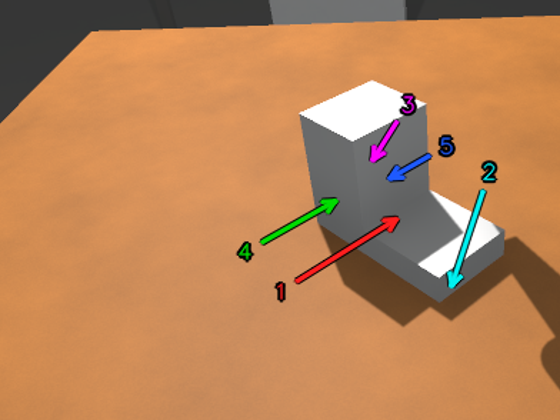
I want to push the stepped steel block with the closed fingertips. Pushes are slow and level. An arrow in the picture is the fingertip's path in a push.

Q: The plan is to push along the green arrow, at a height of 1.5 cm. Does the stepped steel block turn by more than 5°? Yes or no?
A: Yes
